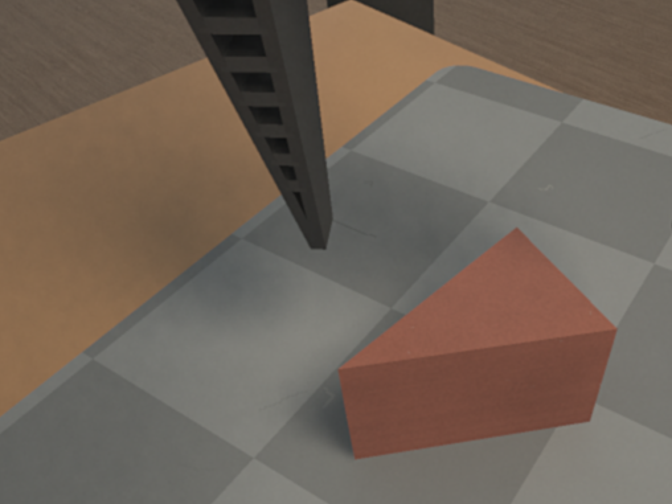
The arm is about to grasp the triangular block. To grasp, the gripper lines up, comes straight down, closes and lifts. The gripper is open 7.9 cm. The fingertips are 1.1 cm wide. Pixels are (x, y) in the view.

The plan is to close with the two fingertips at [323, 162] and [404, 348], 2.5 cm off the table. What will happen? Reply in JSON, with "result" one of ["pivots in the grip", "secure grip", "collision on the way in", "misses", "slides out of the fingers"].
{"result": "collision on the way in"}
